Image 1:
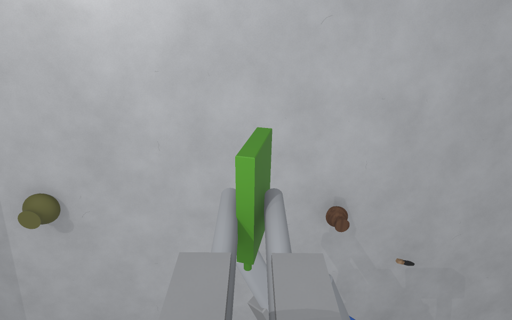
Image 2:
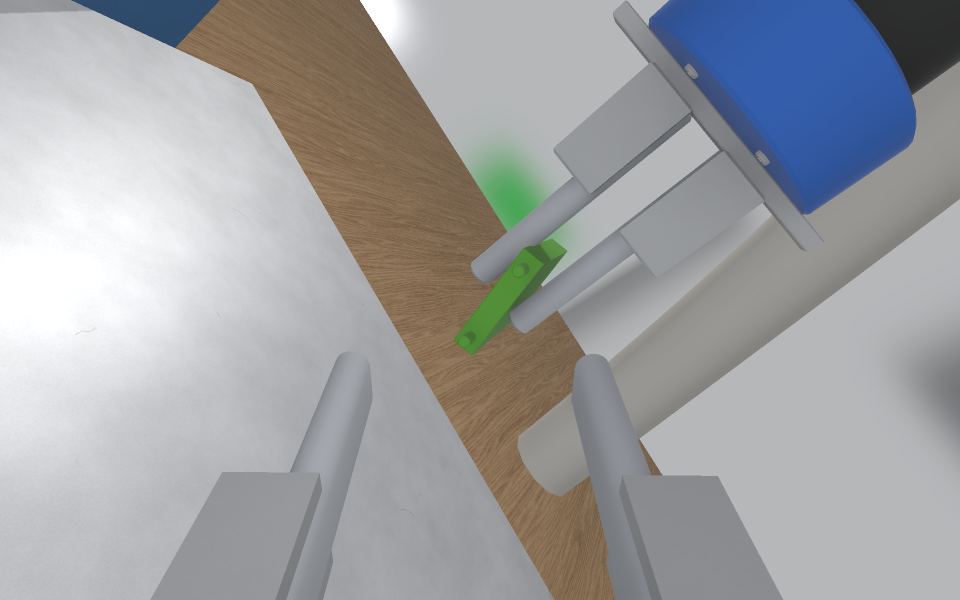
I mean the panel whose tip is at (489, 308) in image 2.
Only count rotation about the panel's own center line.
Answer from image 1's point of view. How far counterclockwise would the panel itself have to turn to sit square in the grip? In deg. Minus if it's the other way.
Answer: +13.4
